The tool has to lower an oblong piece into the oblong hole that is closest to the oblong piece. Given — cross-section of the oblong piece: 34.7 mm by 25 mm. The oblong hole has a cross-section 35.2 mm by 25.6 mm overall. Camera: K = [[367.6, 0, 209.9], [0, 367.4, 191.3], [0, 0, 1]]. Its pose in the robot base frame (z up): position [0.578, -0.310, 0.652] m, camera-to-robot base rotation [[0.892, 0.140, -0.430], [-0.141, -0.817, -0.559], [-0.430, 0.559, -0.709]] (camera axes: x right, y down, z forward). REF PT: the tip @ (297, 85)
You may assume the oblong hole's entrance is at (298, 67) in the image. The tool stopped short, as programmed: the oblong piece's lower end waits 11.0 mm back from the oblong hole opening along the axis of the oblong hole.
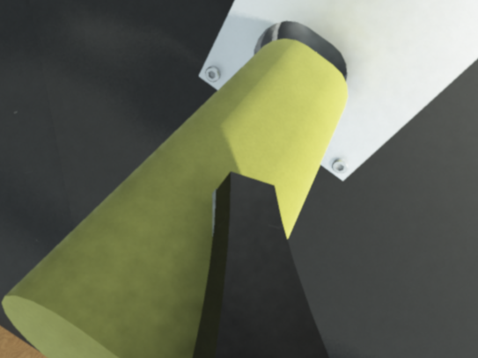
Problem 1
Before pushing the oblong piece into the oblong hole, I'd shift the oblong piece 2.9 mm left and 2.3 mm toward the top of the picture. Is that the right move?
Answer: No. Tilt the oblong piece's rear end 3 deg toward the top of the picture, pivoting on its tip. Then make that move, and push it straight in.
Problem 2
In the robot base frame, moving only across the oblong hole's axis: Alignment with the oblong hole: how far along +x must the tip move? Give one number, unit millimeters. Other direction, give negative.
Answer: -2.5
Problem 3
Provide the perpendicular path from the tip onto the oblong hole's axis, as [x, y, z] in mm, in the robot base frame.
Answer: [-2.5, 2.7, 0.0]
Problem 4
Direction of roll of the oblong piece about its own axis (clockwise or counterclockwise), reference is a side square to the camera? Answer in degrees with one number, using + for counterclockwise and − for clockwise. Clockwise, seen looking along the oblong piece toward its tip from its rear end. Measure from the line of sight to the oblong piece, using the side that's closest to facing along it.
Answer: -3
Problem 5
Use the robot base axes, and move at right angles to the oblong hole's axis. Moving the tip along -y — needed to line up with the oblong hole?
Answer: no
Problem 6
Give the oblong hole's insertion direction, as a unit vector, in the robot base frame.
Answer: [0.00, 0.00, -1.00]
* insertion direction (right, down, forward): [0.43, -0.56, 0.71]
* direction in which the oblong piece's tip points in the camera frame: [0.44, -0.60, 0.67]
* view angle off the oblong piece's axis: 27 deg
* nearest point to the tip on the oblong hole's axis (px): (289, 77)
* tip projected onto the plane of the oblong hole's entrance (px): (305, 75)
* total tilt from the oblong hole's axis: 3 deg
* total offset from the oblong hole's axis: 3.7 mm
